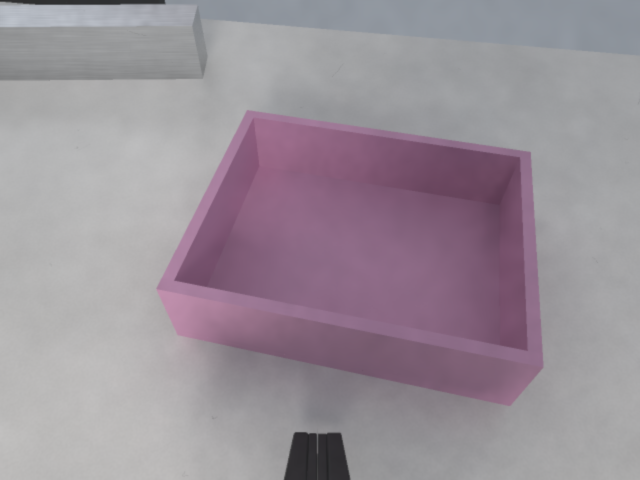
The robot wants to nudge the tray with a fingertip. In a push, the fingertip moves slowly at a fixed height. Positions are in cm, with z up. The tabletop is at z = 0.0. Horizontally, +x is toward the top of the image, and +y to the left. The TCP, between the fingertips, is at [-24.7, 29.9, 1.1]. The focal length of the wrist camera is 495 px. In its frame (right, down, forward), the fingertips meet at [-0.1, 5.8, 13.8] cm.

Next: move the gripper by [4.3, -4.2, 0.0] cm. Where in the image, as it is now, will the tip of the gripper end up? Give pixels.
[443, 312]

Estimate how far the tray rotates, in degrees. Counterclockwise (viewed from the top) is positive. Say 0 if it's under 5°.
22

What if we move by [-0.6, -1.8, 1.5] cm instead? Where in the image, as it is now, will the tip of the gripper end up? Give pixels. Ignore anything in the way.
[391, 455]
